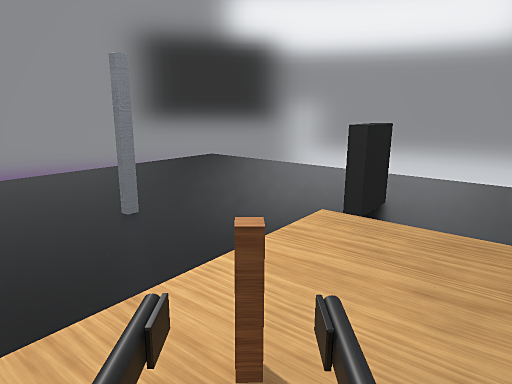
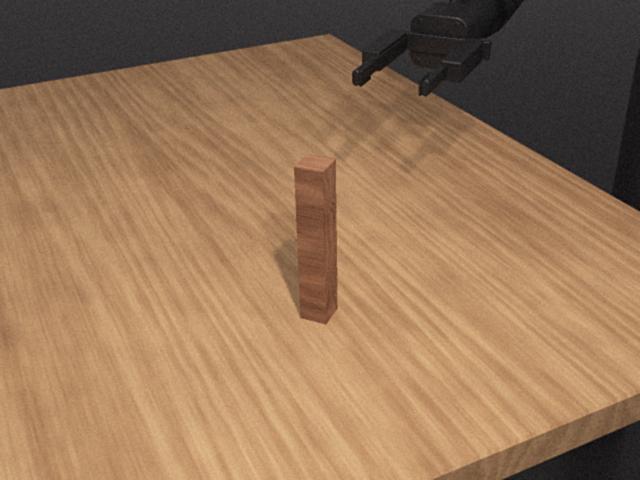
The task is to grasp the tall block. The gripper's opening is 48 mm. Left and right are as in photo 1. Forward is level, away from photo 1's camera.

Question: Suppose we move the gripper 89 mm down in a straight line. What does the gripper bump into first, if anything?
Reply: Nothing
